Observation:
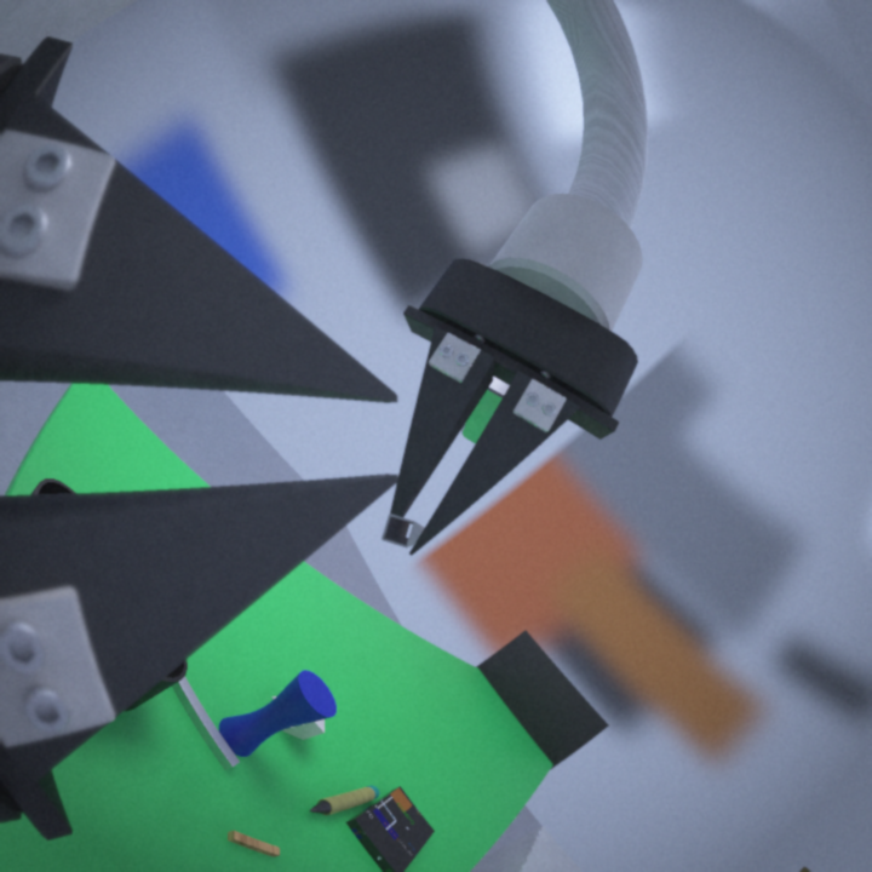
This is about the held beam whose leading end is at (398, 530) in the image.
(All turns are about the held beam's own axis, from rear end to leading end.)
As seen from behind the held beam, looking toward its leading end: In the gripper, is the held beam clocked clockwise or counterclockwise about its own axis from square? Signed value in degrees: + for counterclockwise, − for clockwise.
-17
